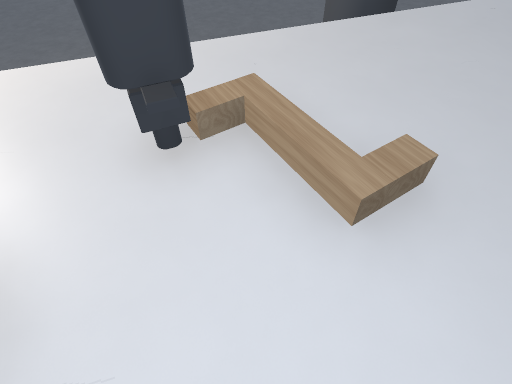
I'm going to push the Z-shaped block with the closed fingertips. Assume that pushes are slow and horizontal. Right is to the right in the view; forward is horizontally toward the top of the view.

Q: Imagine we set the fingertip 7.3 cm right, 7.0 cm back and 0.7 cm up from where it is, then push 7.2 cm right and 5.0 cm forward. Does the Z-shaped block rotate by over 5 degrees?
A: Yes.
